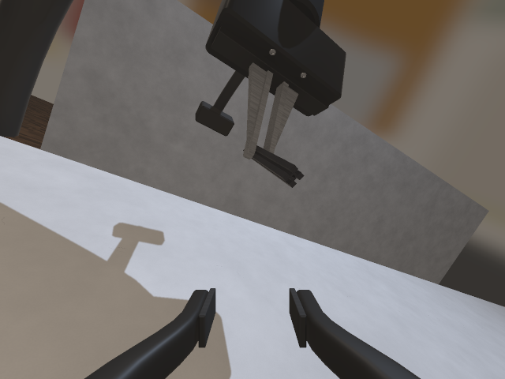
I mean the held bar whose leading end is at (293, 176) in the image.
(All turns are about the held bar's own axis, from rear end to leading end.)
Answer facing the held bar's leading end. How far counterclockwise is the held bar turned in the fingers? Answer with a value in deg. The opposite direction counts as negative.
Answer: -18.6
